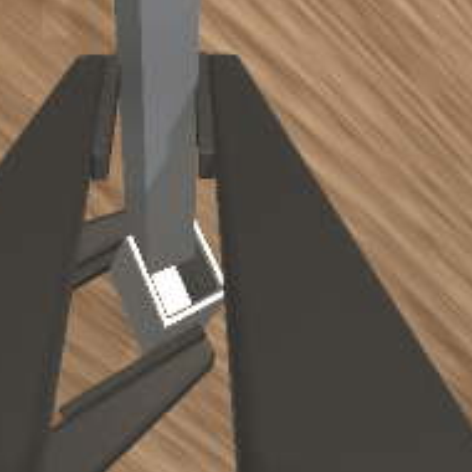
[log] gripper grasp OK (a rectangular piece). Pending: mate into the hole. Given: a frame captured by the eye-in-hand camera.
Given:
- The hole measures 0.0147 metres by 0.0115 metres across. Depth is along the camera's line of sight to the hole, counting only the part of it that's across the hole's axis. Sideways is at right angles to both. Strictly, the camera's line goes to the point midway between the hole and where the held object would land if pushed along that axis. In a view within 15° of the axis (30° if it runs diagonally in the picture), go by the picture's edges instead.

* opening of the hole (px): [178, 264]
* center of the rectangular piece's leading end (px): [159, 238]
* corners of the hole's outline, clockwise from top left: [137, 241], [186, 217], [219, 288], [169, 315]
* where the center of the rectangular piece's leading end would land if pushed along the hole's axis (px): [156, 244]
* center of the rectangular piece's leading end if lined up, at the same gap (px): [182, 258]
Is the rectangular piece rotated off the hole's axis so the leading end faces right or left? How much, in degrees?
right, 17 degrees
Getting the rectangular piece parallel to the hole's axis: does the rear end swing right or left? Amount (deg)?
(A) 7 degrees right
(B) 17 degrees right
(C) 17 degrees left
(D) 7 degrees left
B
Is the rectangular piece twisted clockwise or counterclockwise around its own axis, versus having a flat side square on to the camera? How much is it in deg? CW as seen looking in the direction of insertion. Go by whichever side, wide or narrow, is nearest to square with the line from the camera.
counterclockwise, 21 degrees
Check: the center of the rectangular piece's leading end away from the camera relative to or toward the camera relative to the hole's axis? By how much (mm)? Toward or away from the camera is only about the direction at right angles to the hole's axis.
away, 0.6 mm
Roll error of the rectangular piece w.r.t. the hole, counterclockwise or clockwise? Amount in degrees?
clockwise, 5 degrees
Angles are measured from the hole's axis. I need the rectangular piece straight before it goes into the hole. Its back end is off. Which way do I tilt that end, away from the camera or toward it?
Toward the camera.
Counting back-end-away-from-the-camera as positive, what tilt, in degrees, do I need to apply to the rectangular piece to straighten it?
-6 degrees
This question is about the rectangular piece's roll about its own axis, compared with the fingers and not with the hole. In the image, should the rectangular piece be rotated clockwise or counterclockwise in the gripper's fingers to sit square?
clockwise
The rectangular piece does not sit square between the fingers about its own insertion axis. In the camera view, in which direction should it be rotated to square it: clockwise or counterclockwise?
Clockwise
